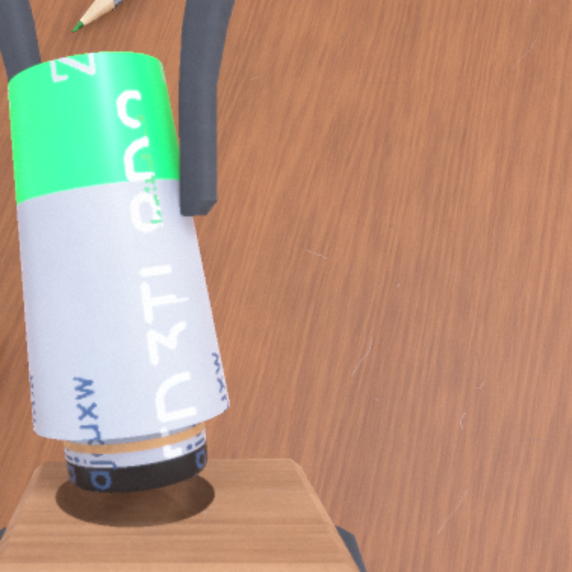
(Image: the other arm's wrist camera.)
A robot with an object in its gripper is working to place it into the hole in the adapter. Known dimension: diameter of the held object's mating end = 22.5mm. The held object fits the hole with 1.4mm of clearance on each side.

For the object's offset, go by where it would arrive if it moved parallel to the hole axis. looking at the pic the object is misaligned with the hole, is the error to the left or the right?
to the right
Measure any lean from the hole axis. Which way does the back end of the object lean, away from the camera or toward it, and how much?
Away from the camera, 5 degrees.
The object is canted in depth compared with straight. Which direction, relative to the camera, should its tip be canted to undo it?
Away from the camera
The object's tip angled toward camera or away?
toward
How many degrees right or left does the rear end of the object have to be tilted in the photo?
6° right.
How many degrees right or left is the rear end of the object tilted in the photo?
6° left.
